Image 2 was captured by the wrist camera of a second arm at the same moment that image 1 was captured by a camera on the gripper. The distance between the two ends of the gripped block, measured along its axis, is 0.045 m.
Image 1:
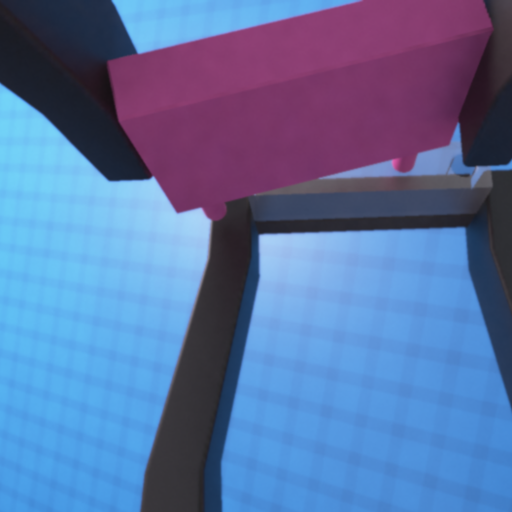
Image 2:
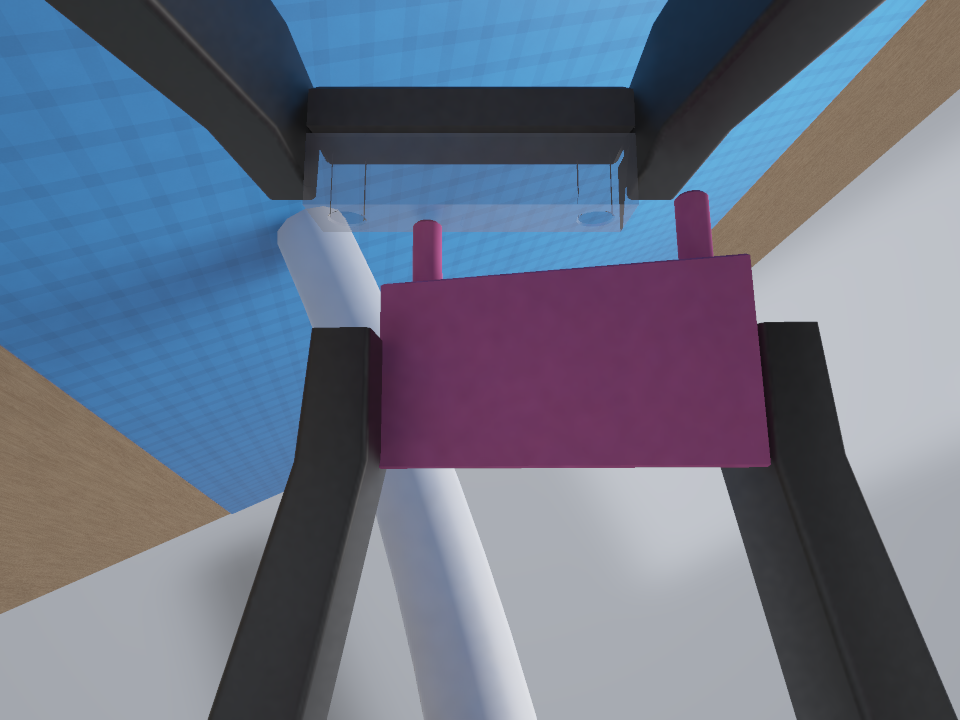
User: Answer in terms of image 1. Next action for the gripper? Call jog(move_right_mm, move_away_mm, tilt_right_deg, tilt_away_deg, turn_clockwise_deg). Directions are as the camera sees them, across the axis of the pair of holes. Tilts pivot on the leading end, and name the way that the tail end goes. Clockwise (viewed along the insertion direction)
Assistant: jog(14.1, 6.6, 1, 1, 13)
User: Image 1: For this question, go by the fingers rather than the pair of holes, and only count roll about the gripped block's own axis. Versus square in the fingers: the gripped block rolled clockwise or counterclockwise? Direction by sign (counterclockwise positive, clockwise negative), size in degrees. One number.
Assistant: 13
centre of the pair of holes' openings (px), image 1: [368, 167]
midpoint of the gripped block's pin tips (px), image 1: [310, 187]
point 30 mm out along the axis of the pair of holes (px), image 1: [383, 80]
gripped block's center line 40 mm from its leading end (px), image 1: [302, 68]
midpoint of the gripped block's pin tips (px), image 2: [552, 210]
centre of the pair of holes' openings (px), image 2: [471, 219]
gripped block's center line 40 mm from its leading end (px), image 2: [560, 434]
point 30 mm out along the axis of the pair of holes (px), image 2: [470, 376]
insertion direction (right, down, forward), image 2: [0.00, -0.99, 0.15]
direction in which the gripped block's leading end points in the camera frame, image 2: [-0.01, -0.99, 0.16]
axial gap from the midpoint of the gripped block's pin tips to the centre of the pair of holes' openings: 1 mm
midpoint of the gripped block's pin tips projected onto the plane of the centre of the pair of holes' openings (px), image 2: [552, 207]
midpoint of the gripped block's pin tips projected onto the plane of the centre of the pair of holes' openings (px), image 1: [310, 188]
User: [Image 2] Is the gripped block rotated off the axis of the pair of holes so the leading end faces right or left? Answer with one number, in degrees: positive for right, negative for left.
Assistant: -1
